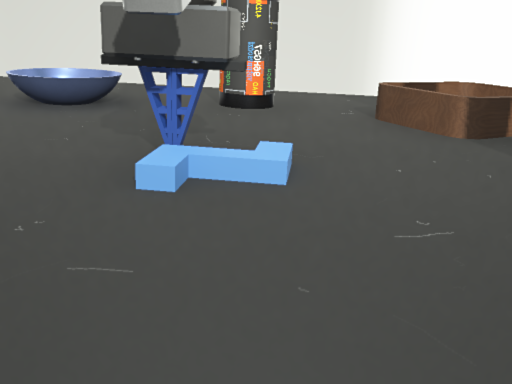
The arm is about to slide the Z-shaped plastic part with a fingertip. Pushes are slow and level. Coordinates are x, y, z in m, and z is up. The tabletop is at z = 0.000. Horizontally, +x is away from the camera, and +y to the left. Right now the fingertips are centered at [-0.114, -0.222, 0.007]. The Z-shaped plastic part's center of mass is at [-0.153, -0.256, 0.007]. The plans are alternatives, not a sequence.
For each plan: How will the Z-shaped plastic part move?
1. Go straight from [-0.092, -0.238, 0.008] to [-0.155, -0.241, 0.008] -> It slides, and turns counterclockwise by about 20° (seen from above).
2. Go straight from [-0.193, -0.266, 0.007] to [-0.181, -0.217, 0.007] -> It slides, and turns clockwise by about 20° (seen from above).
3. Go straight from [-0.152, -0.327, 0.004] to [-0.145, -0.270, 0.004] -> It slides, and turns counterclockwise by about 5° (seen from above).
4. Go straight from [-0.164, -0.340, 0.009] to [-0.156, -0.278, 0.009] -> It slides along with almost no turn.
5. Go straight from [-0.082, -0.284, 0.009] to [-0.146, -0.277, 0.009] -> It slides, and turns clockwise by about 20° (seen from above).
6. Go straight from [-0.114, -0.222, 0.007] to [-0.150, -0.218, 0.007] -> It slides, and turns counterclockwise by about 15° (seen from above).
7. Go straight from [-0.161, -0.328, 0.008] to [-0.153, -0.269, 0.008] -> It slides along with almost no turn.
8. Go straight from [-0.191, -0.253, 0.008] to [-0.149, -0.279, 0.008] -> It slides, and turns counterclockwise by about 20° (seen from above).
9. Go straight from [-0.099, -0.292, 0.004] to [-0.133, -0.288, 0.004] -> It slides, and turns clockwise by about 10° (seen from above).
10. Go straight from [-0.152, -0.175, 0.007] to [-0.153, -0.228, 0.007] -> It slides along with almost no turn.
